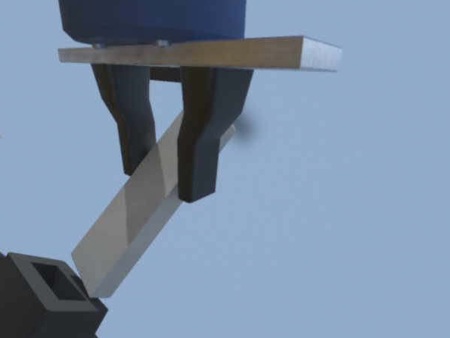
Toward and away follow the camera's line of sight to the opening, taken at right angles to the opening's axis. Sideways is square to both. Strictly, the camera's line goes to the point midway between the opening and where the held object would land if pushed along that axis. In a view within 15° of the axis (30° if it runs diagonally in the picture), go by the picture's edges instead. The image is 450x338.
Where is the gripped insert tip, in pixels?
(87, 277)

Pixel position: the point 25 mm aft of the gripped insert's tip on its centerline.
(127, 226)

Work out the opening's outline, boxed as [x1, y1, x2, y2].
[30, 261, 87, 301]

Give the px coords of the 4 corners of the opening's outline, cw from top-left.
(30, 261), (56, 265), (87, 301), (58, 299)

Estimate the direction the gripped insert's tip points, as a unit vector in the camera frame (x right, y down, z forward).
[-0.60, 0.80, -0.06]

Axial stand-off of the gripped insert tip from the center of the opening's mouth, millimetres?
2.6 mm

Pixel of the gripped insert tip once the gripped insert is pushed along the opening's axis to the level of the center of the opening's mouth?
(83, 283)

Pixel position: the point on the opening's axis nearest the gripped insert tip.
(61, 273)

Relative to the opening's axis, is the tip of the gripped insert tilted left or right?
left

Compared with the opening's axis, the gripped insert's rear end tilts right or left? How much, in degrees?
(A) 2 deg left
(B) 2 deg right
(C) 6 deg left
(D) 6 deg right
D

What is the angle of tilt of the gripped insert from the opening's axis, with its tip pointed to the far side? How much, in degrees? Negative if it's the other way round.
11

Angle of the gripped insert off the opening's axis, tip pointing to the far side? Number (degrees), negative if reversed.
11

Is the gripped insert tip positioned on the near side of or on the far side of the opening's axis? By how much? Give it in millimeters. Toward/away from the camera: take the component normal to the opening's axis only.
6.3 mm to the far side

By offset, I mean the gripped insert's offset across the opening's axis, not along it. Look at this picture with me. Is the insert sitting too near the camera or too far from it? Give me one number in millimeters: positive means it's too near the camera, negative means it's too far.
-6.3 mm
